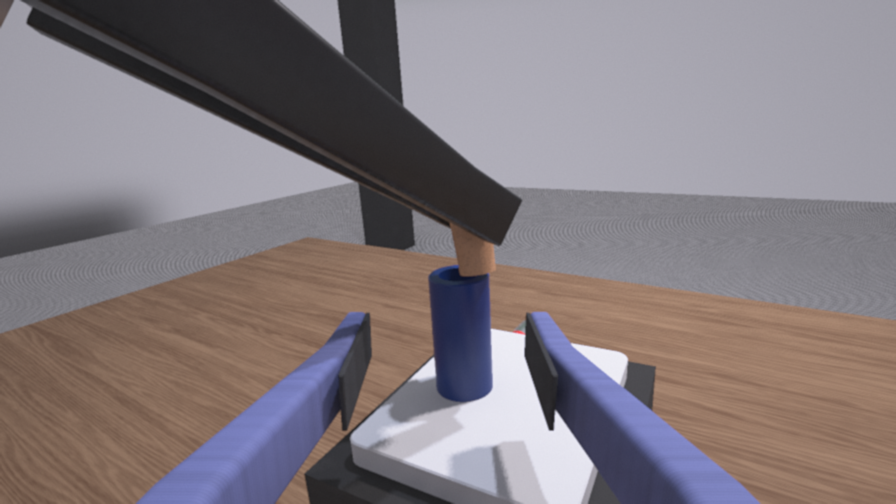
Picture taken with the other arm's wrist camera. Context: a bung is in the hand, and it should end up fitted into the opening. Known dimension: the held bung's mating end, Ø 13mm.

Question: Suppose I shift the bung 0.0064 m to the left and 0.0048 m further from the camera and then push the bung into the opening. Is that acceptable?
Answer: No. Swing the bung's back end 6° to the right and 10° nearer to the camera, pivoting on its tip. Then make that move, and guide it straight in.
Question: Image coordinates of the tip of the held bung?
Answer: (477, 271)
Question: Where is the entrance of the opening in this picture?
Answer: (458, 274)
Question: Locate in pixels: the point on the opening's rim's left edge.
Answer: (438, 275)
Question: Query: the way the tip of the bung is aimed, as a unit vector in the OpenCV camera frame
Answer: [0.15, 0.98, 0.12]
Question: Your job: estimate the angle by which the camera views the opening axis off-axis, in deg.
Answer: 70
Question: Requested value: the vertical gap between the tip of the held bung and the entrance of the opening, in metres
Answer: 0.0022
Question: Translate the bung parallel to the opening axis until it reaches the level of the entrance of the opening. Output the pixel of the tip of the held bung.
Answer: (478, 278)
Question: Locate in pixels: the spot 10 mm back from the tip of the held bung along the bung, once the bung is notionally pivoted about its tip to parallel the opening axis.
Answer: (476, 242)
